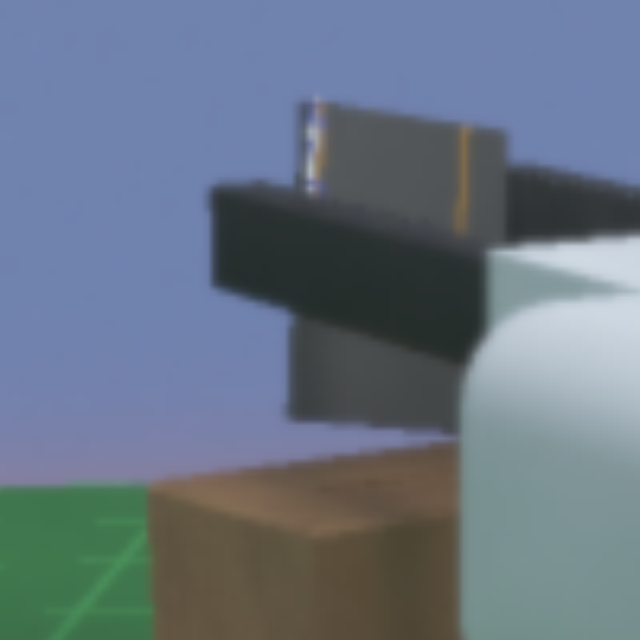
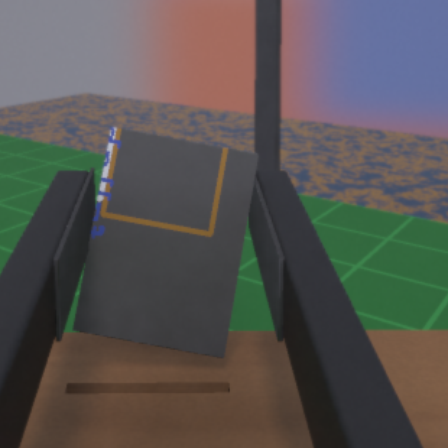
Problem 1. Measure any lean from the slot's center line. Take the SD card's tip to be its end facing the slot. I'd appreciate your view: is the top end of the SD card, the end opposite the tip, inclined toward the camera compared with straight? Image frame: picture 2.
No

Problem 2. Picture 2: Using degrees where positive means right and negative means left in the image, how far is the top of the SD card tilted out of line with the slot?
11°

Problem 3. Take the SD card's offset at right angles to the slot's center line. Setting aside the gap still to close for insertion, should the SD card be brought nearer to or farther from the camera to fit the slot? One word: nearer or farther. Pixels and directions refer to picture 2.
nearer

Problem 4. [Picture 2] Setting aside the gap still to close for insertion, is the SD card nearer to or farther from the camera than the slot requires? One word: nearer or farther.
farther
